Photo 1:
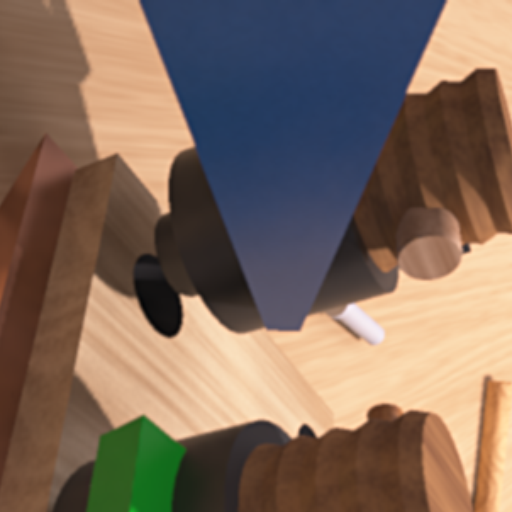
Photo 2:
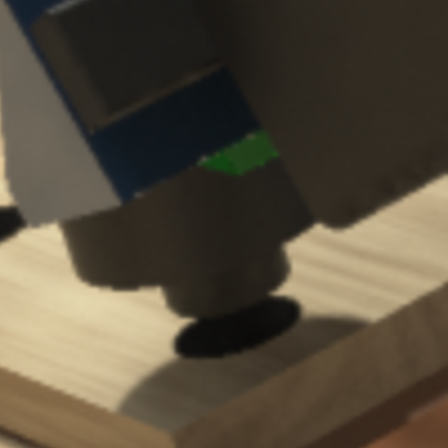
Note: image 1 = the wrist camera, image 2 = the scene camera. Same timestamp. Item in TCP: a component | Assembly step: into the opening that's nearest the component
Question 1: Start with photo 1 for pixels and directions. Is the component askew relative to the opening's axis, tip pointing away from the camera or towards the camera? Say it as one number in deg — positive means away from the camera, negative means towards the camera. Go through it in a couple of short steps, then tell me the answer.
Tip at [177, 256]
50 mm back along its center line: [433, 174]
If it were straight, that would be at [431, 170]
The difference has a component of 1.1 px away from the camera
At about 0.98 px/mm, that's 1.1 / 0.98 = 1.1 mm
Its tail end leans asin(1.1 / 50) = 1° that way, so its tip points towards the camera
Answer: -1
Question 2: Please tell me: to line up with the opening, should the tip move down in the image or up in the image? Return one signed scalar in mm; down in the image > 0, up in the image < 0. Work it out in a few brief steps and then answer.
Tip at [177, 256], opening at [159, 296]
Gap along the axis ≈ 7.6 mm
Pushed straight in, it lands at [143, 268]
Its miss has a component of 31.5 px up in the image
Scale that way ≈ 5.33 px/mm
Offset = 31.5 / 5.33 = 5.9 mm
Answer: 5.9
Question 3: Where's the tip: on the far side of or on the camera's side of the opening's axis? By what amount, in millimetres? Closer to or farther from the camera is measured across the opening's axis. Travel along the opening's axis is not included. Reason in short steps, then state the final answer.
Photo 1: tip at [177, 256], opening at [159, 296]
Photo 2: tip at [230, 289], opening at [237, 326]
Let g be the gap along the axis, d the offset away from photo 1's camera, and s the offset downward in photo 1
s ≈ -5.9 mm
In photo 1 it looks 5.5 mm out along the axis: 0.87 g + 0.49 d + 0.01 s = 5.5
In photo 2 it looks 0.5 mm across the axis (right is positive): -0.96 d + 0.27 s = 0.5
Solving: g = 7.6 mm, d = -2.2 mm
Answer: 2.2 mm to the camera's side
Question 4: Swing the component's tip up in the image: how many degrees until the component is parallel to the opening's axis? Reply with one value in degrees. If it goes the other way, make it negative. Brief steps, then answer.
Tip at [177, 256]
50 mm back along its center line: [433, 174]
If it were straight, that would be at [431, 170]
The difference has a component of 3.7 px down in the image
At about 6.2 px/mm, that's 3.7 / 6.2 = 0.6 mm
Its tail end leans asin(0.6 / 50) = 1° that way, so its tip points up in the image
Answer: -1
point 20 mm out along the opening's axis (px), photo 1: [249, 267]
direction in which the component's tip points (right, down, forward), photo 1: [-0.92, 0.21, 0.33]
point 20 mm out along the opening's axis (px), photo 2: [193, 185]
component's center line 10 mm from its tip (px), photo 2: [206, 218]
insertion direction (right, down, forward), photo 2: [0.22, 0.92, 0.33]
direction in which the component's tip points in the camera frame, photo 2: [0.24, 0.92, 0.31]
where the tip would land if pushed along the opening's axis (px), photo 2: [247, 343]
